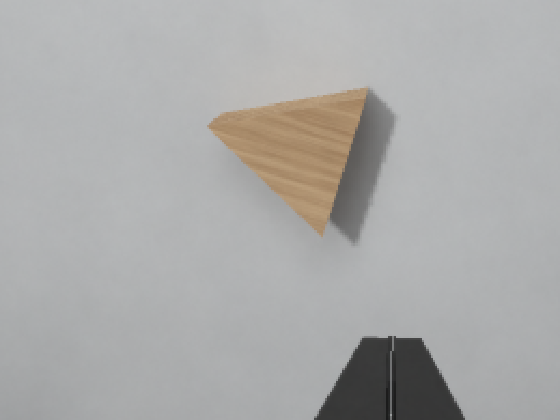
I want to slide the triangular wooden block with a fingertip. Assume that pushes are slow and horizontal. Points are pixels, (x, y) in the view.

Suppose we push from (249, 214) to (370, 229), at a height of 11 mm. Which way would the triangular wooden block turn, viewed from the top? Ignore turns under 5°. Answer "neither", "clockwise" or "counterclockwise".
counterclockwise
